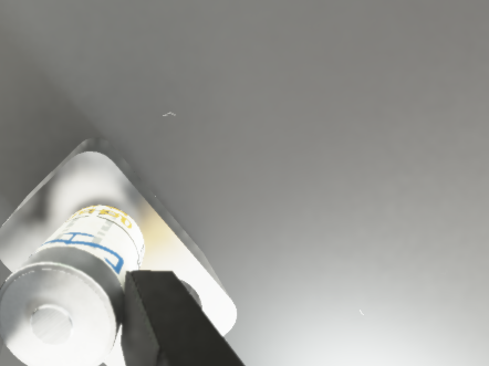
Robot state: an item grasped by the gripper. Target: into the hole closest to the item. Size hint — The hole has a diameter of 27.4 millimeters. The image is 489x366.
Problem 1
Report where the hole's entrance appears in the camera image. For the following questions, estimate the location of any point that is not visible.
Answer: (99, 247)

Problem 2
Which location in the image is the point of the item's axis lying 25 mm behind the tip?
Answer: (81, 278)

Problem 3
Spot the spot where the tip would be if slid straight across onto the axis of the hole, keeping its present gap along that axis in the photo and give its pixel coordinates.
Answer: (99, 254)

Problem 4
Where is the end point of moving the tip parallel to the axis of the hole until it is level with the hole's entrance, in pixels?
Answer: (101, 241)

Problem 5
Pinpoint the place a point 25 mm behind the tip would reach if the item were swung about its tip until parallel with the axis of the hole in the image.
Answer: (99, 278)

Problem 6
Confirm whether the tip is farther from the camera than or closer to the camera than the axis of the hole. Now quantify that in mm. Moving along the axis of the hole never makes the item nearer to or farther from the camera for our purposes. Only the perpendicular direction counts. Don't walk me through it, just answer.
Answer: 2.1 mm closer

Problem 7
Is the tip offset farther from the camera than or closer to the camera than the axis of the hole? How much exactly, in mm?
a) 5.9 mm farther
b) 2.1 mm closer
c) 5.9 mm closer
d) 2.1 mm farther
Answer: b

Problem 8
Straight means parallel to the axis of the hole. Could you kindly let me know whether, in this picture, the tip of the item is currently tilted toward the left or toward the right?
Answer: The tip is tilted toward the right.

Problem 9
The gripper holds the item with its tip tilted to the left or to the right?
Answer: The tip is tilted to the right.

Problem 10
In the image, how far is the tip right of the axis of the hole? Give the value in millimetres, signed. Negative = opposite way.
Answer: +0.4

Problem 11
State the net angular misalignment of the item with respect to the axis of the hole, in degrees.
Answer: 10
